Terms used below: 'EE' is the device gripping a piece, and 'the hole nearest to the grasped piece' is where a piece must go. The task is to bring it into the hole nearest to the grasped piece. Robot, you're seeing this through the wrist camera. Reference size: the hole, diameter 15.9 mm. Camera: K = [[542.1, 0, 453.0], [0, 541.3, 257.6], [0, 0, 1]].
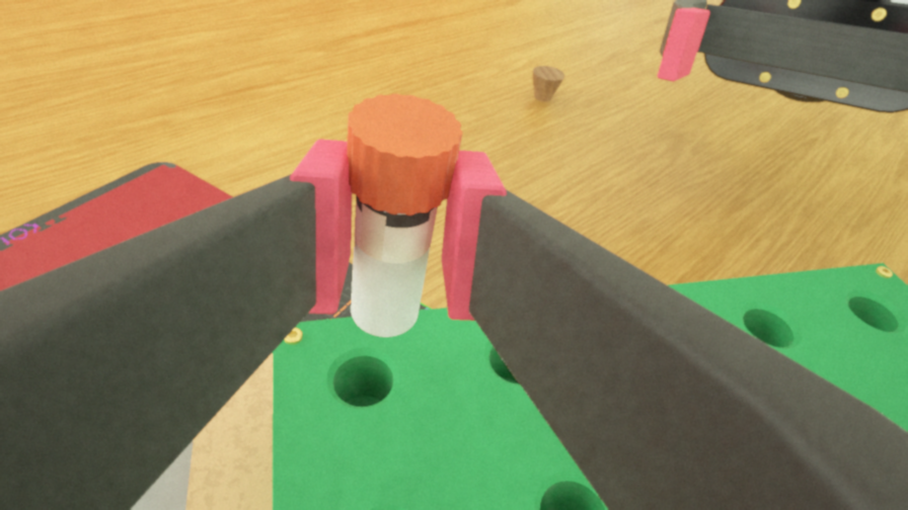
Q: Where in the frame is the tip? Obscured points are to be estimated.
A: (384, 312)
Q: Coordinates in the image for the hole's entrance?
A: (363, 377)
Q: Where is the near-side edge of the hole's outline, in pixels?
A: (362, 403)
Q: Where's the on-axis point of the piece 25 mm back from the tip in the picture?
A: (393, 234)
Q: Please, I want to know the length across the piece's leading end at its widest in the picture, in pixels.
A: 60
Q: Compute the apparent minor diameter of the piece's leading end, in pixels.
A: 46
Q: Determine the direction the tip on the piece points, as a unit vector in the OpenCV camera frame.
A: [-0.16, 0.69, 0.70]
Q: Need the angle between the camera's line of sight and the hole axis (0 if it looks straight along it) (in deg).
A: 33.4
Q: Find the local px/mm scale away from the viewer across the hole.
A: 3.2
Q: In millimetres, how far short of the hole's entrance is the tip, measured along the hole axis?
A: 25.9 mm
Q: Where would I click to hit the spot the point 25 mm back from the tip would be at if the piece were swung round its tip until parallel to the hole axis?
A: (387, 231)
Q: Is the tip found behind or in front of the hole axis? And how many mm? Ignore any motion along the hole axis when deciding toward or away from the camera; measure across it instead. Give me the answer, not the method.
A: 0.4 mm behind
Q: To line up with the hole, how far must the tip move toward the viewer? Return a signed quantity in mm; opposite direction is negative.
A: 0.4
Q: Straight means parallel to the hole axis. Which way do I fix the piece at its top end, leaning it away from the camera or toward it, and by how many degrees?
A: Away from the camera, 1.7°
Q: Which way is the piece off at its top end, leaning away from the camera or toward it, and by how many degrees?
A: Toward the camera, 1.7°
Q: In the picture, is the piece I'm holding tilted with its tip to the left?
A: Yes
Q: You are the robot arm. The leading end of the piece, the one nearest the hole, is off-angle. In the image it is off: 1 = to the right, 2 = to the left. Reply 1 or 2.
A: 2
